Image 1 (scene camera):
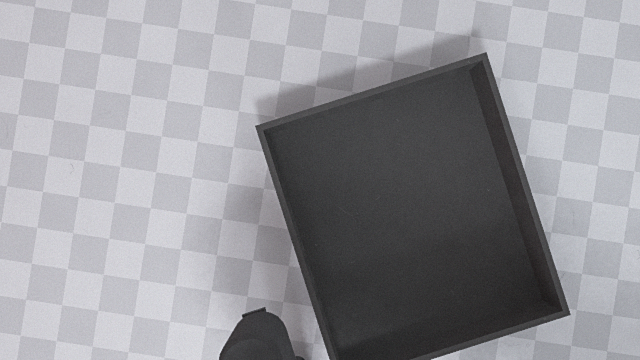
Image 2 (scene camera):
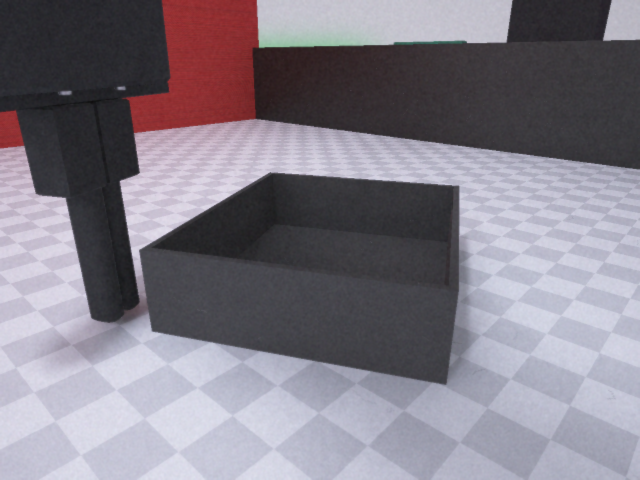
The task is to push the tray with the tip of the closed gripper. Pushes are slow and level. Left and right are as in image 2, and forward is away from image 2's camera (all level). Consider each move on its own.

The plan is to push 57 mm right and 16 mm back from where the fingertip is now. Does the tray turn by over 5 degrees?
Yes

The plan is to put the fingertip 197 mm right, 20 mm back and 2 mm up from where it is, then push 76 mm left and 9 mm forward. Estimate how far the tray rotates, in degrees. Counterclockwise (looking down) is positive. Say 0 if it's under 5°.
-23

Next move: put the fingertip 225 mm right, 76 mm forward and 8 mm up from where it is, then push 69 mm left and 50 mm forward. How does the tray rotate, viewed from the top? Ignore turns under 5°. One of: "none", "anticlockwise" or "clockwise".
anticlockwise
